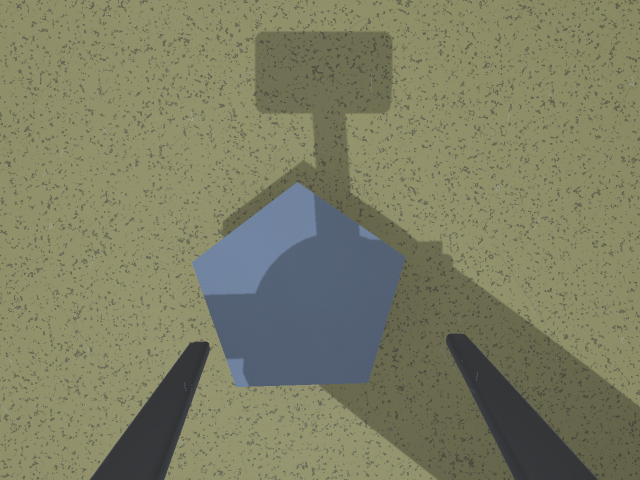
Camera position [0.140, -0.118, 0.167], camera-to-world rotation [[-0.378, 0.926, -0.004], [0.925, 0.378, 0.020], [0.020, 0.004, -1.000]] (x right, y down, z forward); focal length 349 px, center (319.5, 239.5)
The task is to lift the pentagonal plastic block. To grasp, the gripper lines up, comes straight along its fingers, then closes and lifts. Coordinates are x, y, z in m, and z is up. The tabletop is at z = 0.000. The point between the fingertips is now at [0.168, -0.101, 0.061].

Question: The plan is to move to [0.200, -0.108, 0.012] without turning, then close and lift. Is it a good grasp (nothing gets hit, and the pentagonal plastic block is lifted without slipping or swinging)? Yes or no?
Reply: No
